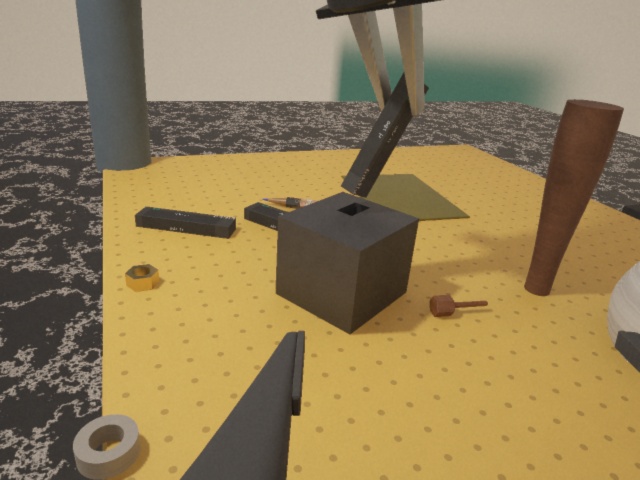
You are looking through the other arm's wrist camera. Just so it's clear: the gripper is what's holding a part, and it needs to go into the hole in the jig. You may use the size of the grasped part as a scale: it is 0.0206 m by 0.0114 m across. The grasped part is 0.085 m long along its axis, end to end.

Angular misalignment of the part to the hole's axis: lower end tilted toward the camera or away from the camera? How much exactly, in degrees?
Toward, 12°
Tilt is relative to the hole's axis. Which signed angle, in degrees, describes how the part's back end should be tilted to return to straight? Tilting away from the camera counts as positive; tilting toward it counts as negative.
-12°
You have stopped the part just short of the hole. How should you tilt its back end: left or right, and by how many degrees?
Left, 23°
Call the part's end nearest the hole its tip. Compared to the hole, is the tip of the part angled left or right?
Left.
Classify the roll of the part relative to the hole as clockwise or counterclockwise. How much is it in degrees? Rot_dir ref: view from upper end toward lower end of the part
0°
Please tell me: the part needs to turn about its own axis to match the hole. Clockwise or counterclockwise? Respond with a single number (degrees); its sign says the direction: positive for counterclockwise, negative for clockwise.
0
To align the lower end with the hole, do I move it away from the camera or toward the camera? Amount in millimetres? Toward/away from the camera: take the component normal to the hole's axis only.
Toward, 0.5 mm
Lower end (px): [353, 192]
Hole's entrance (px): [353, 209]
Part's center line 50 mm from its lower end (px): [389, 127]
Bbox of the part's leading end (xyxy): [340, 186, 366, 197]
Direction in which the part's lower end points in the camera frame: [-0.48, 0.85, 0.24]
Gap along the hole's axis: 12.3 mm
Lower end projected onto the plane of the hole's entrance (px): [351, 208]
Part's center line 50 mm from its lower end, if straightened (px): [361, 120]
